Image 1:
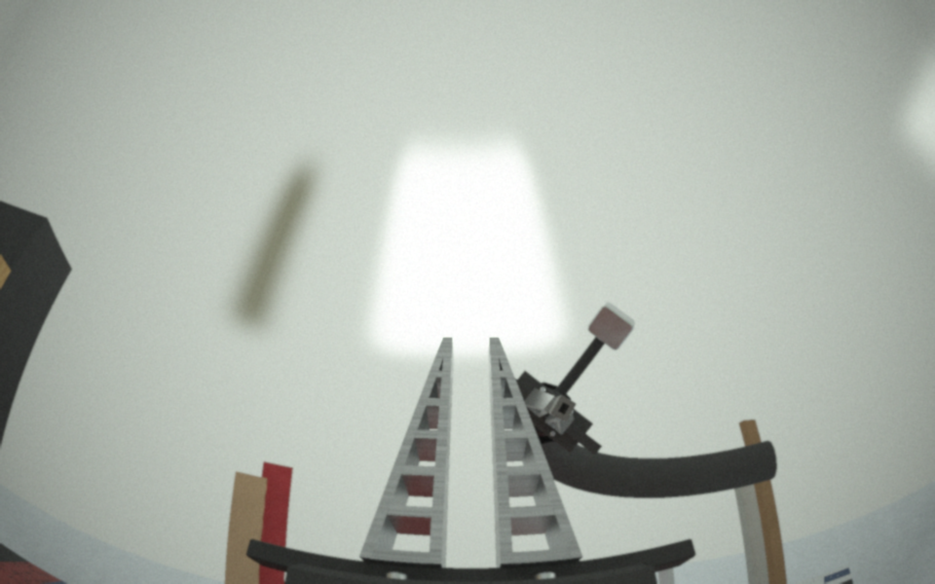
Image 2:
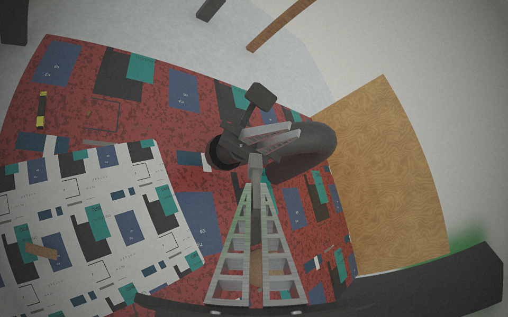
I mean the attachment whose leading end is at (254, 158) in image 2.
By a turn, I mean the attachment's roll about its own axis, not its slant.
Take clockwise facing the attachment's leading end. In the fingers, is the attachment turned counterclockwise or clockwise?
Counterclockwise
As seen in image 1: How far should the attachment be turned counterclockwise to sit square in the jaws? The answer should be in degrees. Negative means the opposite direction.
-9
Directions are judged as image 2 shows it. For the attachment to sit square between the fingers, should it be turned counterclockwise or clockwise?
Counterclockwise
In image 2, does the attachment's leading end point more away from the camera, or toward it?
Away
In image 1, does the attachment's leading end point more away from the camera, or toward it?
Toward
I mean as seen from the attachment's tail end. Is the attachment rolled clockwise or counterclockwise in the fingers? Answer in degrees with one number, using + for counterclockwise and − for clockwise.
-9
